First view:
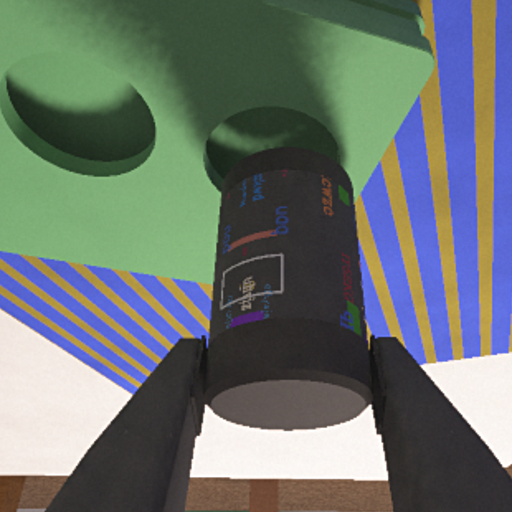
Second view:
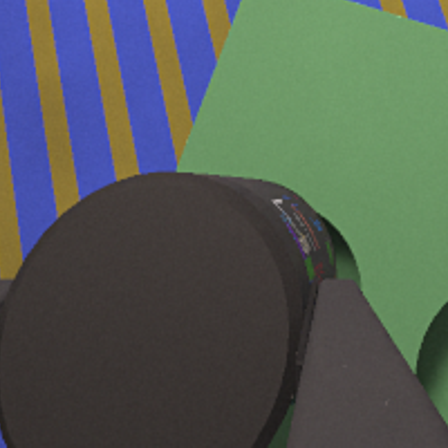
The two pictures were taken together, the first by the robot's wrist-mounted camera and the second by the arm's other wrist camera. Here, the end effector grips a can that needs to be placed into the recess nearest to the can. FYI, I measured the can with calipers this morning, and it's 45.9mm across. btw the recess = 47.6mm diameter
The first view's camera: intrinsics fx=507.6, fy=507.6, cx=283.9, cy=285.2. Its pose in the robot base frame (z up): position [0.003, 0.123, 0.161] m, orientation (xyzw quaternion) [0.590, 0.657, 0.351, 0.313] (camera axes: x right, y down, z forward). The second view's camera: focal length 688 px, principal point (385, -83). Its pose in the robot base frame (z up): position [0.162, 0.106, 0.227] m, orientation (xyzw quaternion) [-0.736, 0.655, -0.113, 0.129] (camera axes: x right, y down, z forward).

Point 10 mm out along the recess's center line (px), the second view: (263, 308)
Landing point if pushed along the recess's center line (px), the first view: (287, 177)
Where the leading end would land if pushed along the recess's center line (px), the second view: (251, 272)
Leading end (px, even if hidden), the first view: (287, 192)
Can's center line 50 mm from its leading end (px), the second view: (194, 308)
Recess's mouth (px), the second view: (270, 300)
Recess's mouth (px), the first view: (271, 164)
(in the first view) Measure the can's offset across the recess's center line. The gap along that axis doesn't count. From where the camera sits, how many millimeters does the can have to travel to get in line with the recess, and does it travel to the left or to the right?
5.4 mm, to the left
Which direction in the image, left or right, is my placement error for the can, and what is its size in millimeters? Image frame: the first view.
Right, 5.4 mm
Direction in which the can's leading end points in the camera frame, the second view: [0.00, 0.37, 0.93]
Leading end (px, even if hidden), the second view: (245, 276)
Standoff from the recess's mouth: 7.4 mm
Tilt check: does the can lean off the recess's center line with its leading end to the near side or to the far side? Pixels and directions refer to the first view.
Near side
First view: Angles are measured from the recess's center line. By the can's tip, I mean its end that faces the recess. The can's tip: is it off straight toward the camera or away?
Toward, by 2°.
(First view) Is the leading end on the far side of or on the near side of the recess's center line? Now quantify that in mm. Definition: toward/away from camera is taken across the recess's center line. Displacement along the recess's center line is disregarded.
Far side, 6.3 mm
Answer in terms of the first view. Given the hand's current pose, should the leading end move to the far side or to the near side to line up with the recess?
Near side
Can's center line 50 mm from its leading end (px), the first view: (287, 317)
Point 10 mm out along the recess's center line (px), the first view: (271, 184)
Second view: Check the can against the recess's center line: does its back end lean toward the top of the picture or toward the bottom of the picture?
Up
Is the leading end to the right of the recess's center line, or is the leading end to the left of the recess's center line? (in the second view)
Left
